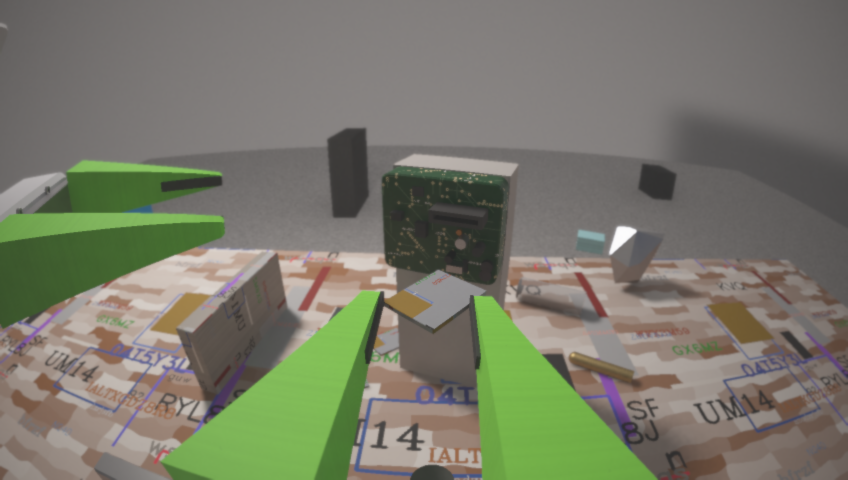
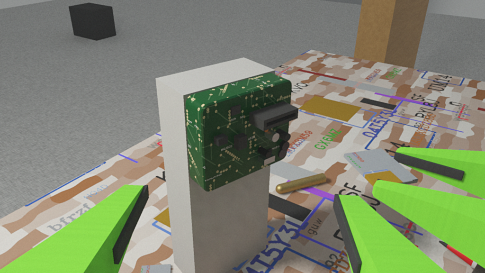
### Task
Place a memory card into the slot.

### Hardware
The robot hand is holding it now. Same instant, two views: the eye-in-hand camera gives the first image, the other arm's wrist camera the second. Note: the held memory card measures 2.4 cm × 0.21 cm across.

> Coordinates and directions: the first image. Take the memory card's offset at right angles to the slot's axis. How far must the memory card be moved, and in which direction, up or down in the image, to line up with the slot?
6.8 mm up
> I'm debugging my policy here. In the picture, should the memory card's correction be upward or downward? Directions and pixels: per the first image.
Upward
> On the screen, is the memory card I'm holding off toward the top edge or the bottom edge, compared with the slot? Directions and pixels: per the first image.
bottom
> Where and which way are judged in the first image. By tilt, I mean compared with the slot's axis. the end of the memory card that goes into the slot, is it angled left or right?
right
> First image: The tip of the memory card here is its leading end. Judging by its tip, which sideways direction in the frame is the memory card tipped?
Right
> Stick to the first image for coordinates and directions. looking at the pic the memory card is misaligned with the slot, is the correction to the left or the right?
to the left
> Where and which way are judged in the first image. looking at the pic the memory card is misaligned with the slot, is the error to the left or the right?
to the right
